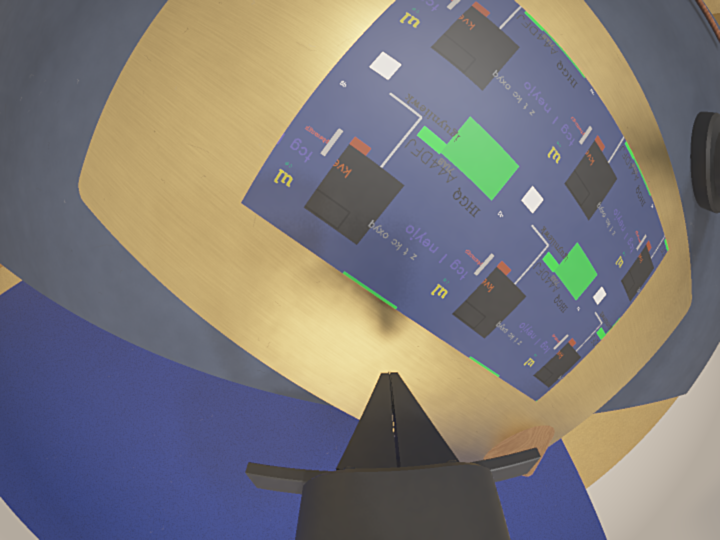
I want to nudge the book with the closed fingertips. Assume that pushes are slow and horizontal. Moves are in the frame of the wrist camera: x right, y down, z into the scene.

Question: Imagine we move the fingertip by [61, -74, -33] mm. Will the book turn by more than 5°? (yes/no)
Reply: no

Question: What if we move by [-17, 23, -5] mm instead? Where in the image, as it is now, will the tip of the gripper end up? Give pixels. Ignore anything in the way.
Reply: [357, 417]

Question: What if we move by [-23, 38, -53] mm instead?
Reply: [341, 496]

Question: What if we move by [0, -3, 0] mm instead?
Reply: [389, 372]
